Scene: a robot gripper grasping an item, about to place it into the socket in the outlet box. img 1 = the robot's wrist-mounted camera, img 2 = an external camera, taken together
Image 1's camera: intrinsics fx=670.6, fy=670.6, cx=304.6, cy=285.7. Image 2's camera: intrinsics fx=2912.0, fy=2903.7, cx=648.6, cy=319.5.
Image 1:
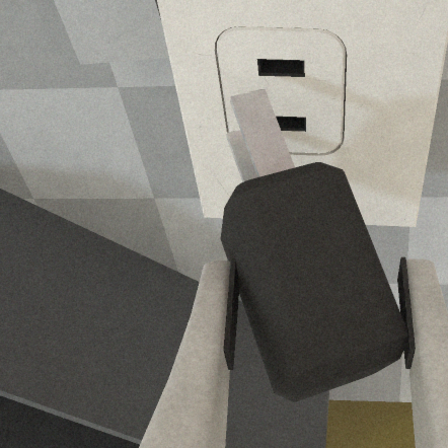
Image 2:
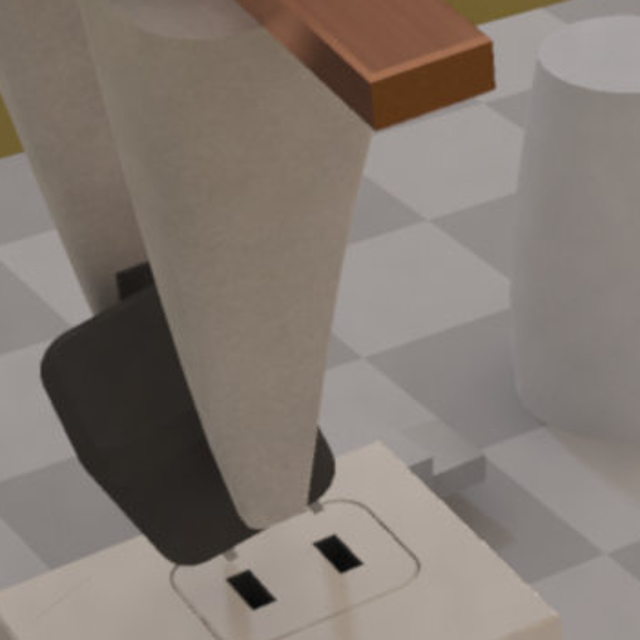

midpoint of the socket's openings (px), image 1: (282, 97)
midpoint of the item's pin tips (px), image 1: (244, 112)
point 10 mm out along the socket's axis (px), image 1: (277, 133)
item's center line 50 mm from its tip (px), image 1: (340, 371)
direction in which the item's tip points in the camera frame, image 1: [-0.34, -0.92, 0.21]
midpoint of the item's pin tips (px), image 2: (267, 517)
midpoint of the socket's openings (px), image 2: (294, 571)
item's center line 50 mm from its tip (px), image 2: (153, 368)
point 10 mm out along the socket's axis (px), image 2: (285, 510)
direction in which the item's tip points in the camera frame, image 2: [0.15, 0.41, 0.90]
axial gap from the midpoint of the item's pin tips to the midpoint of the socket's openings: 5 mm
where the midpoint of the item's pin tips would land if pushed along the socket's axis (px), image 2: (272, 546)
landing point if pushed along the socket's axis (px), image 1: (247, 95)

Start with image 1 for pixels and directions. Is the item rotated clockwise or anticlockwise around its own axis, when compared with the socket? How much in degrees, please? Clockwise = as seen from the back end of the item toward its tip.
clockwise, 8 degrees

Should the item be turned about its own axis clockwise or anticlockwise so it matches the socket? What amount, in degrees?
anticlockwise, 8 degrees

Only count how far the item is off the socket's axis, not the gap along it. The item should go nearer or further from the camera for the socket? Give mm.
Nearer, 1 mm.

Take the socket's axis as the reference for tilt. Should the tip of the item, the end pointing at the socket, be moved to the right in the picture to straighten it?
Yes

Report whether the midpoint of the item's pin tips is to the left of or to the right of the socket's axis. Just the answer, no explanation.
left

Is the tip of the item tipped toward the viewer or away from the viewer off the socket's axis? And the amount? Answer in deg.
toward, 19 degrees

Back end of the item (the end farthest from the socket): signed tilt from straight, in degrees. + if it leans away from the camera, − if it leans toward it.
19°

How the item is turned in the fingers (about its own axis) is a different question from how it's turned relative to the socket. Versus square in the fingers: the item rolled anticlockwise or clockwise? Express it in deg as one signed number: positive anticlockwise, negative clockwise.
-11
